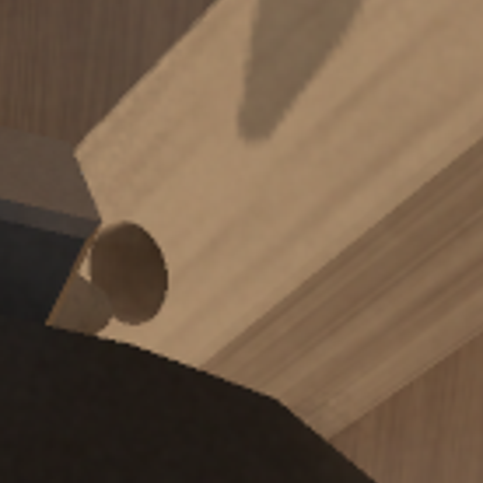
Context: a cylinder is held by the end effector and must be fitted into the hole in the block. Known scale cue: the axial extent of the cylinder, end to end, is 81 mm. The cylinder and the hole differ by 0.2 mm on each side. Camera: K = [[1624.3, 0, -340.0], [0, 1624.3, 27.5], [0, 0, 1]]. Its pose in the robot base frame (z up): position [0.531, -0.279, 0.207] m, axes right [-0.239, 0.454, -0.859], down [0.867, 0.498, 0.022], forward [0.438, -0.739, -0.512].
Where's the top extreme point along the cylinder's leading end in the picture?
[96, 289]
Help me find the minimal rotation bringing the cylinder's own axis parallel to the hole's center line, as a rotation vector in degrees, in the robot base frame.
[-8, 1, 0]
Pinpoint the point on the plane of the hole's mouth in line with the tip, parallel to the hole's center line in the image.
[171, 298]
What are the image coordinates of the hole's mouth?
[127, 272]
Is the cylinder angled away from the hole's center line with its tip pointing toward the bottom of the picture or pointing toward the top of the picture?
down
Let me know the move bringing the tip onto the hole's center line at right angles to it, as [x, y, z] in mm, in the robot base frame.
[1.1, -5.1, 0.0]
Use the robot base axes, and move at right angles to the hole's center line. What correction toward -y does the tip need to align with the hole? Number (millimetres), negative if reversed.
5.1
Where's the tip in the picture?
[99, 309]
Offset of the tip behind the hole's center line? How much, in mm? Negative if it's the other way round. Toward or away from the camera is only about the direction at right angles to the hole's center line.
-4.4
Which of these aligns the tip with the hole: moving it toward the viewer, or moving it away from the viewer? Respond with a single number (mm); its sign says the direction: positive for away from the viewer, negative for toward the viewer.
4.4
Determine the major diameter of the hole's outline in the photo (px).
106 px
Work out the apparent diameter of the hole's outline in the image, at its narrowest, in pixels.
76 px
